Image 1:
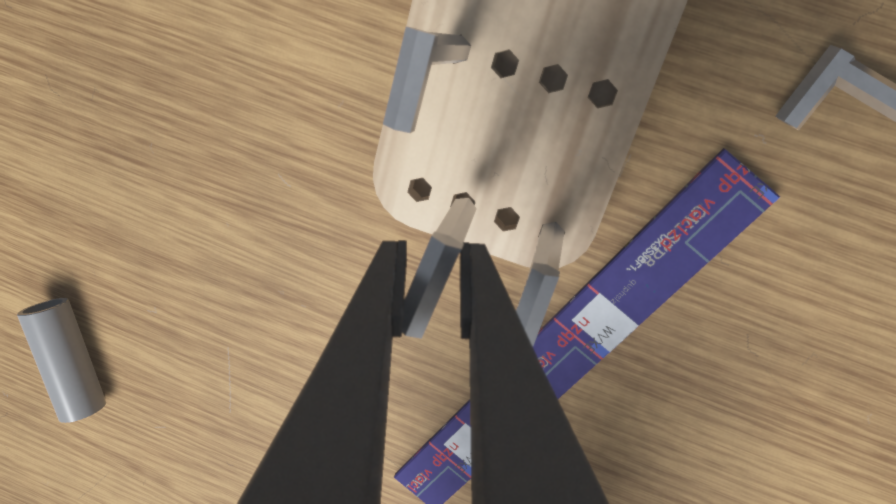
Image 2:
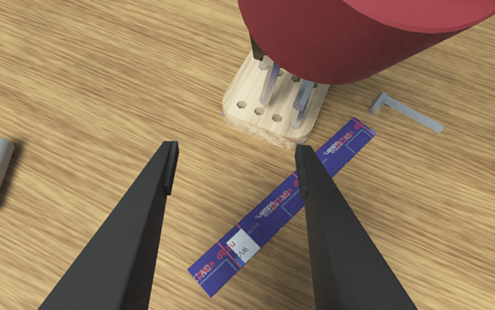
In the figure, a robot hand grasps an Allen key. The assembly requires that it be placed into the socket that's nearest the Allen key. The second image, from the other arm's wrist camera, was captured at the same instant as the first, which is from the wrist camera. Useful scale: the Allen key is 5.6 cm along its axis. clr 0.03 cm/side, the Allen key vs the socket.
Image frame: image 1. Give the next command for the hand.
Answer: Tilt the Allen key's tail end 6 degrees left and 3 degrees down in the image, pivoting on its leading end. Roll it 6 degrees counterclockwise, as seen from its tail end. Shift the Allen key 2 mm left and 1 mm down in the image. Then slide it straight in.
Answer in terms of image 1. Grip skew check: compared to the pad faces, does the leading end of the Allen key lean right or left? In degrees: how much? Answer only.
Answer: right, 8 degrees
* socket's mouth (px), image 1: (462, 204)
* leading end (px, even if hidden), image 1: (463, 209)
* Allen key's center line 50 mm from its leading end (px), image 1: (441, 254)
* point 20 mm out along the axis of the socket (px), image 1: (448, 221)
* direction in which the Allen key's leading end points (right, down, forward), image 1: [0.12, -0.26, 0.96]
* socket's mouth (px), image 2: (259, 111)
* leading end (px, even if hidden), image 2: (264, 101)
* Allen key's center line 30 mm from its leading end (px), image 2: (273, 71)
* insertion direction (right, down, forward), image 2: [-0.05, 0.52, 0.85]
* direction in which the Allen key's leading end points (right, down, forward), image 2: [-0.16, 0.55, 0.82]
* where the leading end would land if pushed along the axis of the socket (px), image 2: (262, 110)
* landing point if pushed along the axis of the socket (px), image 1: (470, 201)
